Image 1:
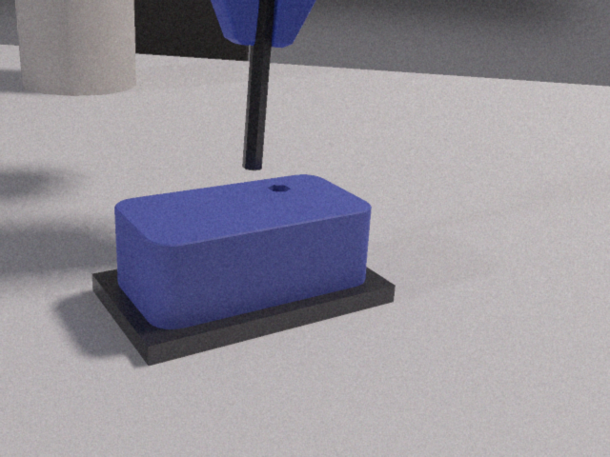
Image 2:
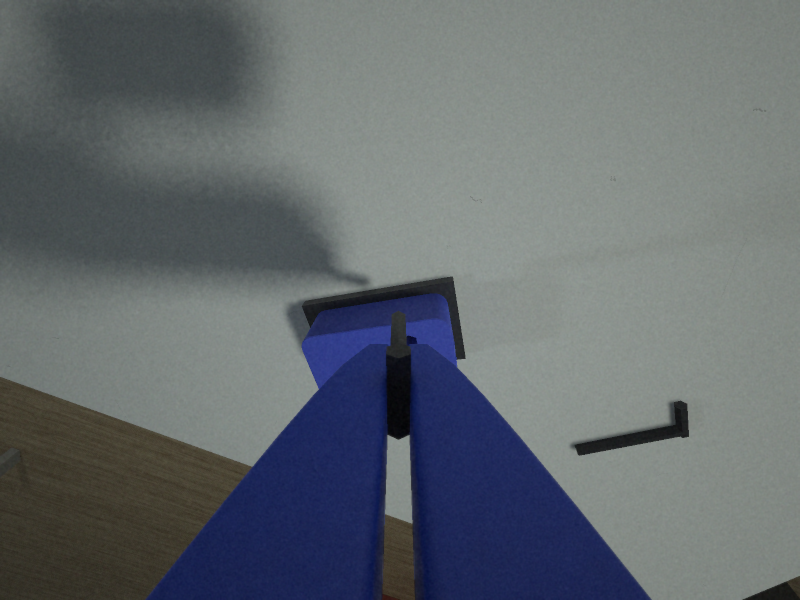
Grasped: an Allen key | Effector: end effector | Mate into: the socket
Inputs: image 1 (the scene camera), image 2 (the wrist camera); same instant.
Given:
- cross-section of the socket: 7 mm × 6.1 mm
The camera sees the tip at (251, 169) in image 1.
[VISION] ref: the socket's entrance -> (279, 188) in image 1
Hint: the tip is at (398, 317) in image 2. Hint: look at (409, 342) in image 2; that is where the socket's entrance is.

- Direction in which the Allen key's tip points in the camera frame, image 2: [0.00, -0.39, 0.92]
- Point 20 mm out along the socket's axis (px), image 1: (281, 121)
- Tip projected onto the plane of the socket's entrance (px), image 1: (251, 175)
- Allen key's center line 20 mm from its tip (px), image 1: (256, 103)

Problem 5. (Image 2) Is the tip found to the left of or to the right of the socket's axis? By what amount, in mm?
5.7 mm left

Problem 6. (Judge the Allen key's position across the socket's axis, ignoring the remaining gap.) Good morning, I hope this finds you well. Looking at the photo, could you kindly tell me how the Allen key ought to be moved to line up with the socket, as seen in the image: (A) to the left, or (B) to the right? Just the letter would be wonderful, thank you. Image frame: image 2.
B
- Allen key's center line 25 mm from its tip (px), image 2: (398, 350)
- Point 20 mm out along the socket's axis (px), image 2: (407, 373)
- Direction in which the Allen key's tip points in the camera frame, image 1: [-0.09, 0.96, 0.27]

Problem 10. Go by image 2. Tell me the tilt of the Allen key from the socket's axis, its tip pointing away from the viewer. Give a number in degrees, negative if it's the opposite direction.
5

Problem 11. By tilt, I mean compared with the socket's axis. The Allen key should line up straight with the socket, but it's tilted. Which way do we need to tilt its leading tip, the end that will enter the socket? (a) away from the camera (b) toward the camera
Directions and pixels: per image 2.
b

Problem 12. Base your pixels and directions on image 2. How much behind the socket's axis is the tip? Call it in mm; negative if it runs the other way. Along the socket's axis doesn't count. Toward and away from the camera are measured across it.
-12.9

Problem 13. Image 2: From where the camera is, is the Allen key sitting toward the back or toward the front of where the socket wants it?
front
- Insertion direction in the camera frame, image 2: [0.07, -0.47, 0.88]

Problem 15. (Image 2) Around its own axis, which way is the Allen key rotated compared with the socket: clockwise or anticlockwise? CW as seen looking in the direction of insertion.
Clockwise

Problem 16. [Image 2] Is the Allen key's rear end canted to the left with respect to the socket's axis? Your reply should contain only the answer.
No

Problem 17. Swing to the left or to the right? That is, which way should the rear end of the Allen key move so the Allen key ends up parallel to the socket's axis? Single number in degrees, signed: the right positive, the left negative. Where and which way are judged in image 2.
-4
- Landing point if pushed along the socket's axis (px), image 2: (398, 314)
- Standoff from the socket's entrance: 2.1 mm
